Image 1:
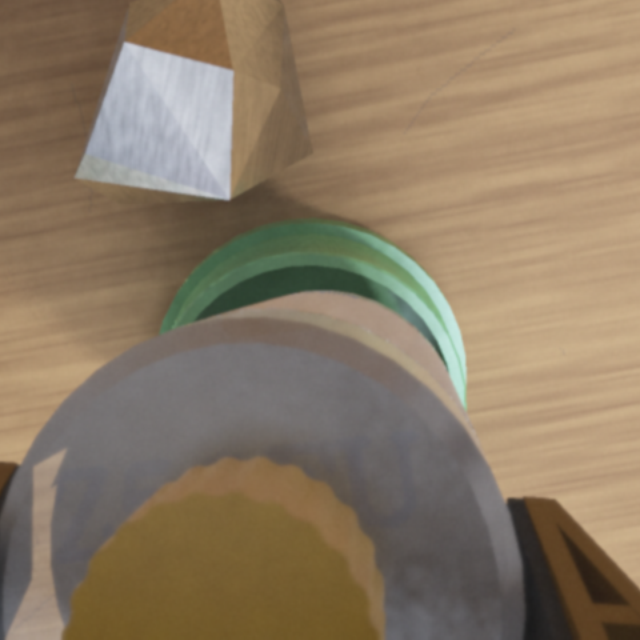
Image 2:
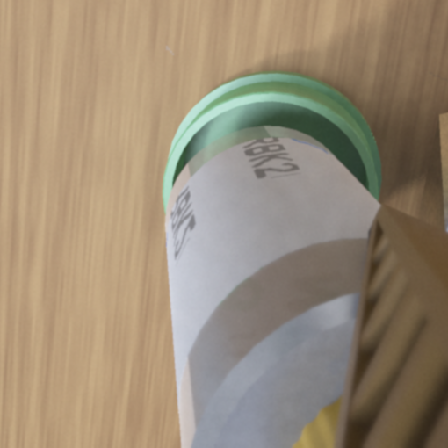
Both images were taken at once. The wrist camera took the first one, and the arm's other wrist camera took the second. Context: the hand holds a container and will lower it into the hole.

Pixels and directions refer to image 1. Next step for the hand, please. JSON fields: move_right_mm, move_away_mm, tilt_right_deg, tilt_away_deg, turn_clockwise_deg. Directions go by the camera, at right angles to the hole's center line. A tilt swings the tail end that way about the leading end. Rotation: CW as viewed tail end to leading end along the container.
{"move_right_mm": -2.6, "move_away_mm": -1.3, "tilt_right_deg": 5, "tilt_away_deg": 14, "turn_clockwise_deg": 0}
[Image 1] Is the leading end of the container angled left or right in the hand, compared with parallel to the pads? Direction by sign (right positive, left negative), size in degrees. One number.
+6
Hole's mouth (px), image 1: (309, 406)
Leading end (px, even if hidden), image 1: (324, 427)
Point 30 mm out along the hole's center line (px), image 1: (307, 492)
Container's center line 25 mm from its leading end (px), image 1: (310, 457)
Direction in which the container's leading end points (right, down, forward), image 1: [0.09, 0.14, 0.99]
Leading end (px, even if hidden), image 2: (261, 212)
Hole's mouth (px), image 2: (271, 196)
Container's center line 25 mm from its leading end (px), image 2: (281, 258)
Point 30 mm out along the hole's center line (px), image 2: (260, 250)
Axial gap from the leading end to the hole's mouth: 5.3 mm
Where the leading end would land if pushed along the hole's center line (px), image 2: (263, 204)
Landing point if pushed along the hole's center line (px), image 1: (324, 414)
